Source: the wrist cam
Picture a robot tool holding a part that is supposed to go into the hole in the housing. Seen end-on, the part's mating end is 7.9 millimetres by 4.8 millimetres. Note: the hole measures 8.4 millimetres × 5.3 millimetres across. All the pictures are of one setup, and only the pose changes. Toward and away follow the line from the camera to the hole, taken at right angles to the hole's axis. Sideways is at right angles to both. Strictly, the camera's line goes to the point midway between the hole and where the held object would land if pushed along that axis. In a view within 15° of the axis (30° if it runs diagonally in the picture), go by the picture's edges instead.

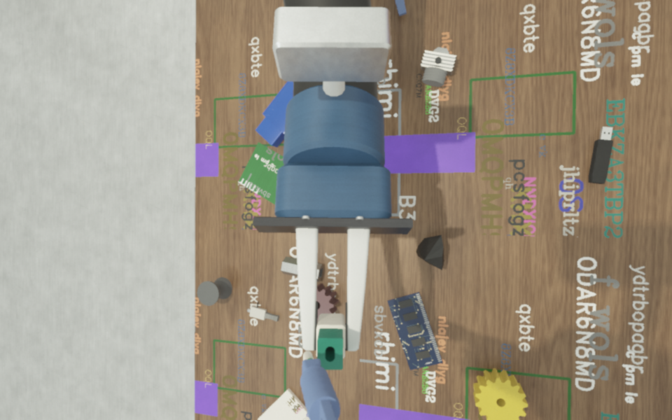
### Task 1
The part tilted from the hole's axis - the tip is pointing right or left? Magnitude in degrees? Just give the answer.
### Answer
12° left

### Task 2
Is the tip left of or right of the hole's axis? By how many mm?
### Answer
12 mm left

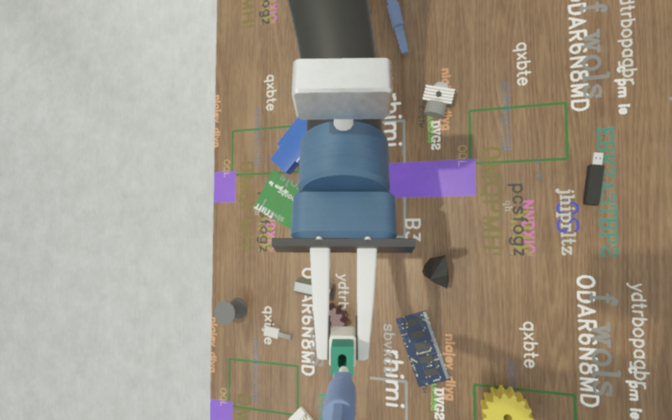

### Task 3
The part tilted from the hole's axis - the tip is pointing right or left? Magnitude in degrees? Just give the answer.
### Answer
2° right

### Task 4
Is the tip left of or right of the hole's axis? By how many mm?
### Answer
1 mm right

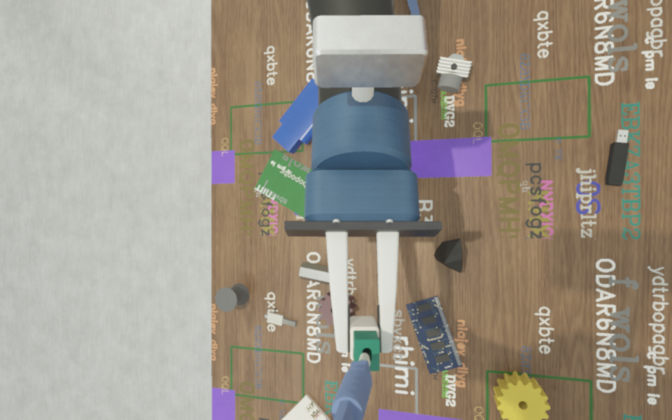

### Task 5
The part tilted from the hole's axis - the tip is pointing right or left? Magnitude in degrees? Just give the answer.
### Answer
11° right

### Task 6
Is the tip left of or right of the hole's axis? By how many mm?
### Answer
1 mm left

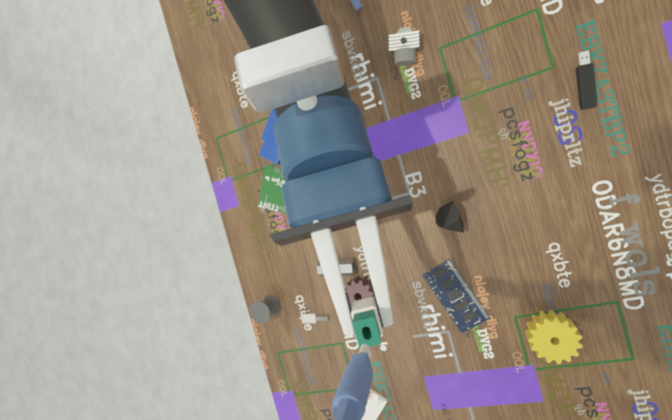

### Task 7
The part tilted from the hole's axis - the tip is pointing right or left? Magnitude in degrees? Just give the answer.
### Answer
7° right

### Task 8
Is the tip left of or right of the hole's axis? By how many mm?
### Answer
0 mm

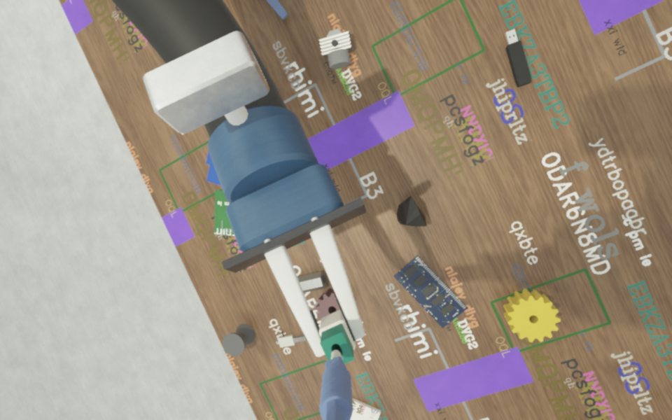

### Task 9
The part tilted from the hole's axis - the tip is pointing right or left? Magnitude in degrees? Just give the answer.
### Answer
0°

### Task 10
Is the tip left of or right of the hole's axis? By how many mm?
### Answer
0 mm

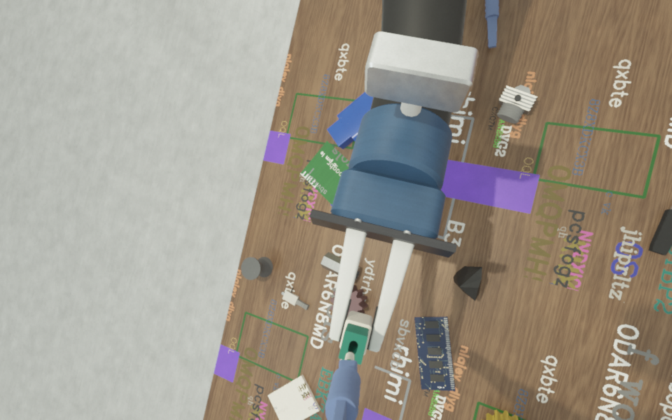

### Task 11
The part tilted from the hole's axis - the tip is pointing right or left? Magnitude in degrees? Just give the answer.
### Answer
2° left

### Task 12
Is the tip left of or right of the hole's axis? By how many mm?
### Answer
0 mm

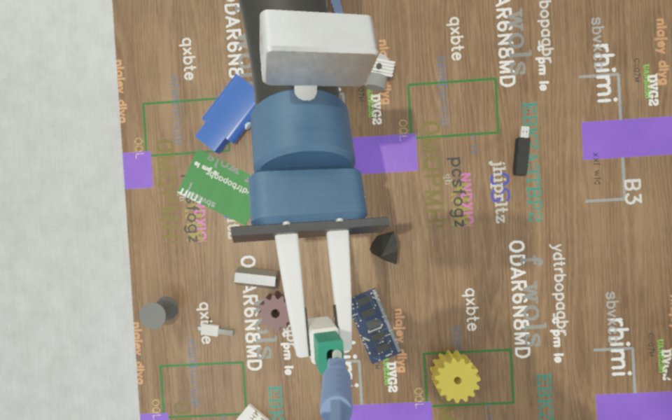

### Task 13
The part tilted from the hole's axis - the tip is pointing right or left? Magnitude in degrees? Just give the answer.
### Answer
12° right

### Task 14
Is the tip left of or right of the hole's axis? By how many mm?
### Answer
3 mm right

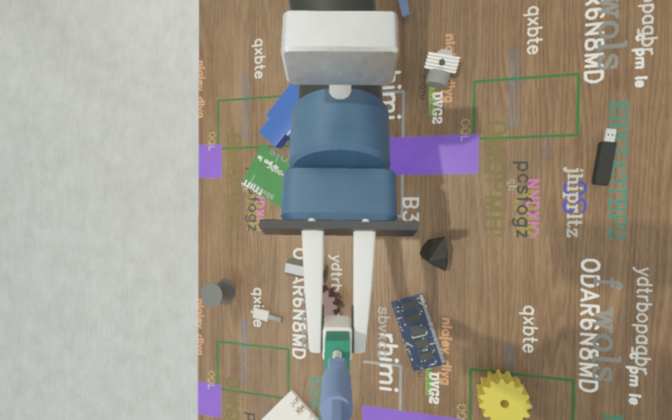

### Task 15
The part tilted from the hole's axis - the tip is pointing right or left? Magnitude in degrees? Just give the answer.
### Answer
0°

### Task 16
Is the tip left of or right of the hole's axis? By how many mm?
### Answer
0 mm
